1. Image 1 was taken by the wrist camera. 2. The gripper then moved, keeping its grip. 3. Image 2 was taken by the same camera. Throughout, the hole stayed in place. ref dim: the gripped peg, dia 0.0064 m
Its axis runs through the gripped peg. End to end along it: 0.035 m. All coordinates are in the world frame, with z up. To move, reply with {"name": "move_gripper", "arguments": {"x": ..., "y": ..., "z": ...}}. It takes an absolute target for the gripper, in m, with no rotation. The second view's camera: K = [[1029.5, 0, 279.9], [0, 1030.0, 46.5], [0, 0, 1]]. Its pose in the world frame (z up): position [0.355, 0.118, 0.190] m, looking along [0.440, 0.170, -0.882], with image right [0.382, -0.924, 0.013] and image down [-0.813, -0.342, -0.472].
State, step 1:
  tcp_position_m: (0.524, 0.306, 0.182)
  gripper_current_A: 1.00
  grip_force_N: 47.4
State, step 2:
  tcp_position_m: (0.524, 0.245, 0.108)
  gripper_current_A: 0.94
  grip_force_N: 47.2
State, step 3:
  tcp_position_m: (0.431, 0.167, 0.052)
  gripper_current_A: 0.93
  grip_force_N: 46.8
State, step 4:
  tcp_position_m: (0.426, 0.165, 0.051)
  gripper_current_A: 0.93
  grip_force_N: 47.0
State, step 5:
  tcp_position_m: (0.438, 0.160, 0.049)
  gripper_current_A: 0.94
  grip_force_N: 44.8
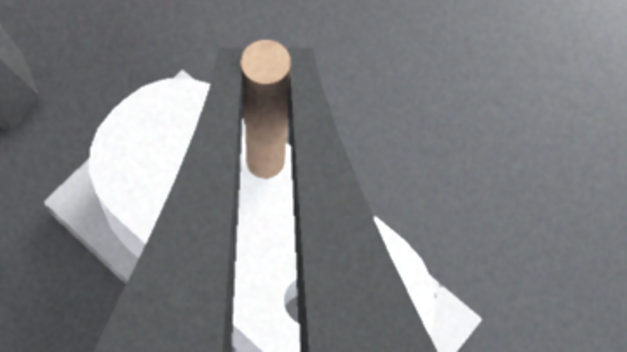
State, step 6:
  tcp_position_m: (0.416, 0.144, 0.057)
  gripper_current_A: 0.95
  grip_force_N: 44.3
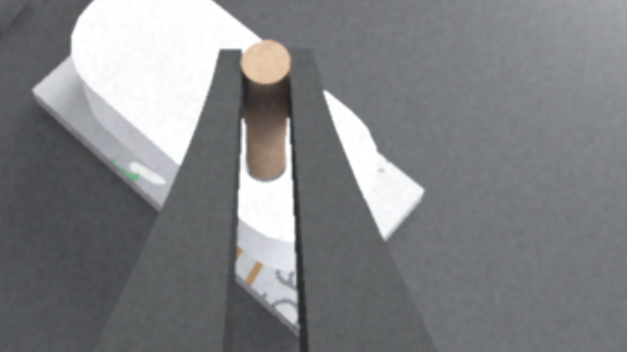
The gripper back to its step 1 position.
{"name": "move_gripper", "arguments": {"x": 0.524, "y": 0.306, "z": 0.182}}
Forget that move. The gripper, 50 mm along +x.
{"name": "move_gripper", "arguments": {"x": 0.466, "y": 0.144, "z": 0.057}}
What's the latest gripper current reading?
0.95 A
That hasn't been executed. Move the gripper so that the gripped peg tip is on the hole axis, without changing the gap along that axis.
{"name": "move_gripper", "arguments": {"x": 0.420, "y": 0.146, "z": 0.057}}
